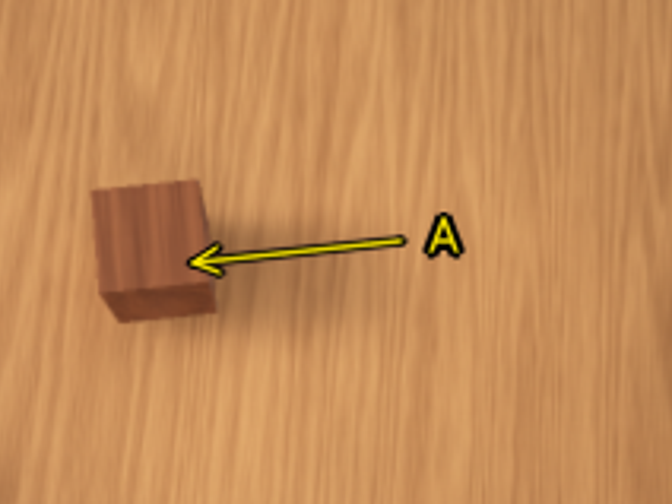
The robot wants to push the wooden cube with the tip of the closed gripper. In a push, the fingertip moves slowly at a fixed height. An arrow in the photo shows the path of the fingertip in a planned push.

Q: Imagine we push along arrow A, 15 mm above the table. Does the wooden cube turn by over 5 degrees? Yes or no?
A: Yes

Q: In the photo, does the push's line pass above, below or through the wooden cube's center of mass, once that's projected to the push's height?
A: Below it

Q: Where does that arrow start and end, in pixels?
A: From (401, 240) to (193, 262)
